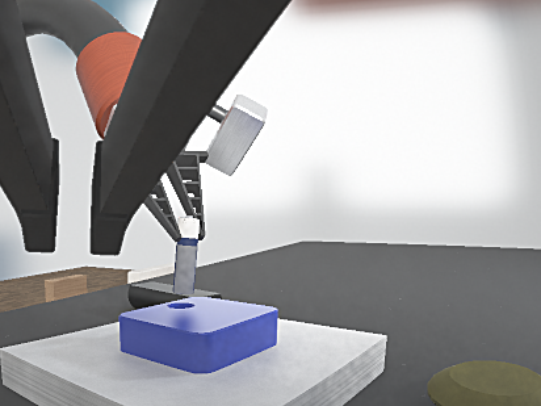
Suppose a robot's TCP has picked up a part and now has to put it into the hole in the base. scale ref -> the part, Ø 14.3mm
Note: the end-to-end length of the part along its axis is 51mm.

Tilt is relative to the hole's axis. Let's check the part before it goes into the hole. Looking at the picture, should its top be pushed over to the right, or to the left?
Left
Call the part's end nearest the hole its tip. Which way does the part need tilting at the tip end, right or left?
Right
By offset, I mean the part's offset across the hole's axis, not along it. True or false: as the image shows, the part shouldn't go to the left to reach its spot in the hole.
False
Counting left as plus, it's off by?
-2 mm
